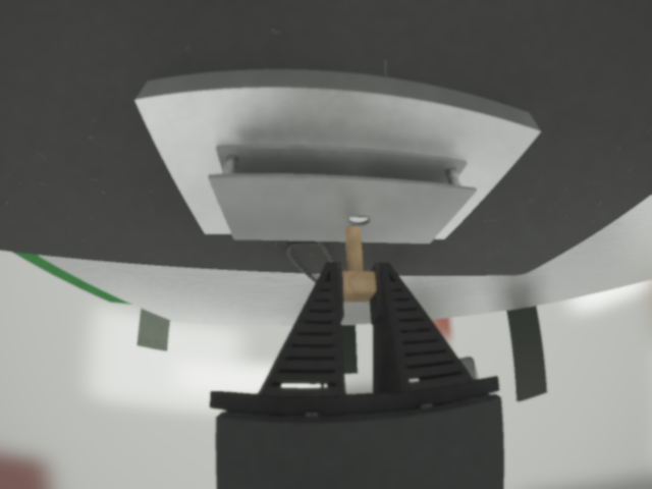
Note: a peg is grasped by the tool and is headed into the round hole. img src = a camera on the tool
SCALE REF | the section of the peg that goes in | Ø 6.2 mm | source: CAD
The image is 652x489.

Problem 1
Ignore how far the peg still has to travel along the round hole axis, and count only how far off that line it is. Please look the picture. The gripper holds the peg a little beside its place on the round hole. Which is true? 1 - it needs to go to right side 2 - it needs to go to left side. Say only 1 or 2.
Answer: 1

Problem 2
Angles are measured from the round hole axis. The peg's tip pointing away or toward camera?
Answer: away

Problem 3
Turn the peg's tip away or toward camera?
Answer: toward

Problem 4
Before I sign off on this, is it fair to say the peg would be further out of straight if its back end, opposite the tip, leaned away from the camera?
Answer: No
